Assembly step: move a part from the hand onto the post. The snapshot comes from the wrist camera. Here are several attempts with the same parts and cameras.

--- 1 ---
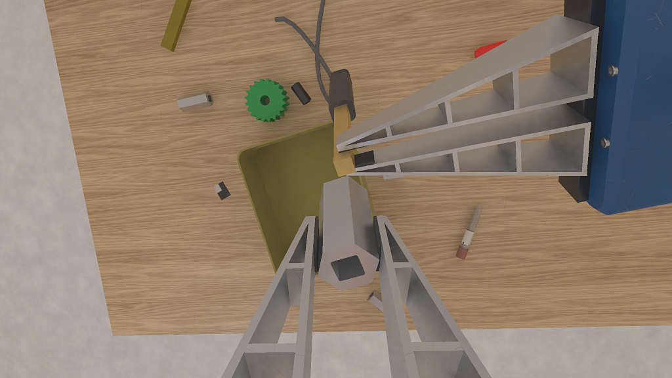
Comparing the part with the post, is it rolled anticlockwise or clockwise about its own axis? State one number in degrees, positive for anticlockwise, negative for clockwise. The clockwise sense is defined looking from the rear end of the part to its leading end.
2

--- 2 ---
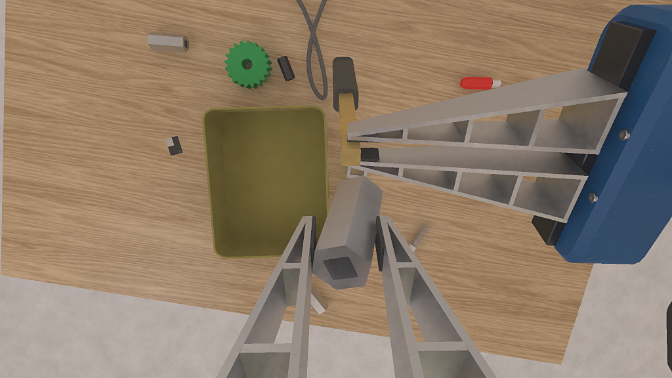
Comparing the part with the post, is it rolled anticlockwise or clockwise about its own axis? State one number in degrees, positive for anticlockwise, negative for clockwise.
22
